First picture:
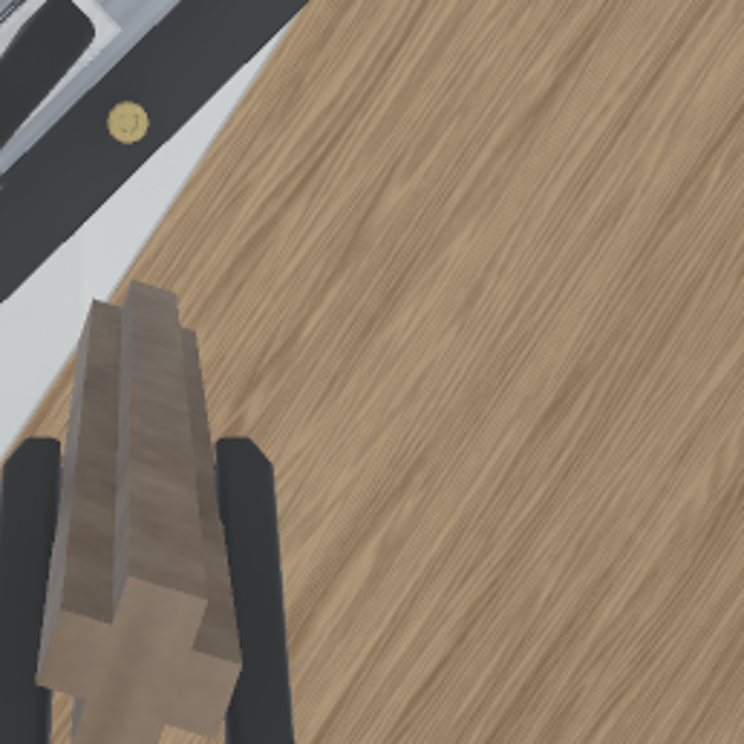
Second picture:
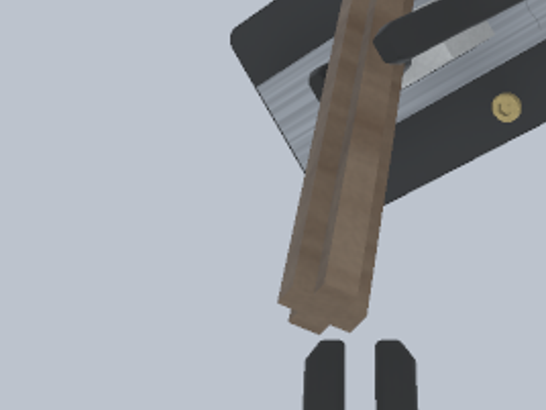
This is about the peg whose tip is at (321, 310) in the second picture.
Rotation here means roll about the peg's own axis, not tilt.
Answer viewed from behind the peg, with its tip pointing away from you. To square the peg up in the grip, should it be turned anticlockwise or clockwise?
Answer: Anticlockwise
